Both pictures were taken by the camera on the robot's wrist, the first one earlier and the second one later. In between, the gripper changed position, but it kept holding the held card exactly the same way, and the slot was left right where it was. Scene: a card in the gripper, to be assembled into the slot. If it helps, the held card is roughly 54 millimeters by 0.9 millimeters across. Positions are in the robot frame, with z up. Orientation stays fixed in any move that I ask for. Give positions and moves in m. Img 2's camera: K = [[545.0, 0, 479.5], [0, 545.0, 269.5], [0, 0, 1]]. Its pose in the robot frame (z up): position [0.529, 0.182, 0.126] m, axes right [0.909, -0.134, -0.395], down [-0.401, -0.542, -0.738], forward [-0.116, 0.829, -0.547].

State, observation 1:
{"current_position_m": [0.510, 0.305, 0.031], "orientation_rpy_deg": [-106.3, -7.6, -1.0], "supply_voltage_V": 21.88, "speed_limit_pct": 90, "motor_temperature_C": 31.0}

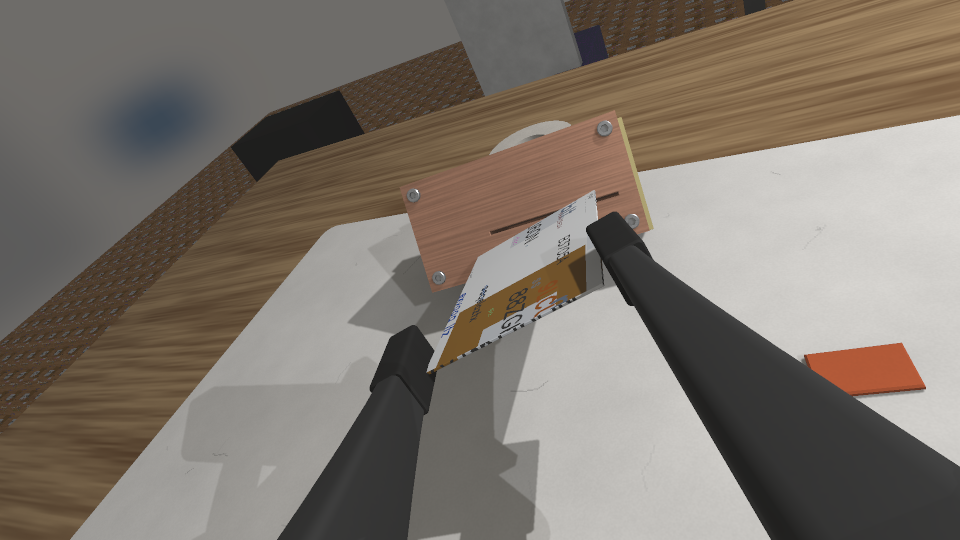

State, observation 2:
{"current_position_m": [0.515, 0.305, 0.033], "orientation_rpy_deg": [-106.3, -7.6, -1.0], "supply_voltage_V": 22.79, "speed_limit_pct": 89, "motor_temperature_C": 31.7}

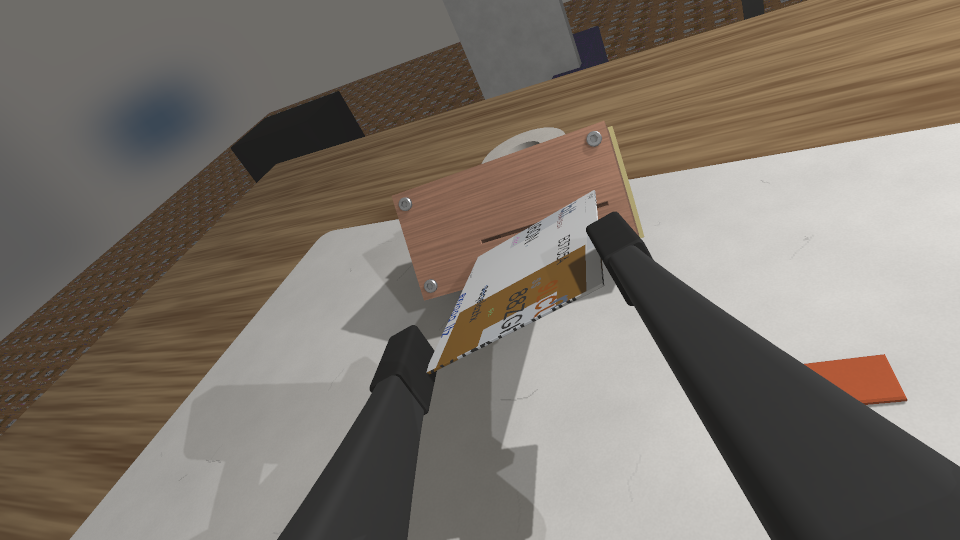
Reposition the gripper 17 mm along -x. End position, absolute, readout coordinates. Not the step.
[0.498, 0.305, 0.033]
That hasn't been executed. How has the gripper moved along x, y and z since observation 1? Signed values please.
[0.005, 0.000, 0.002]
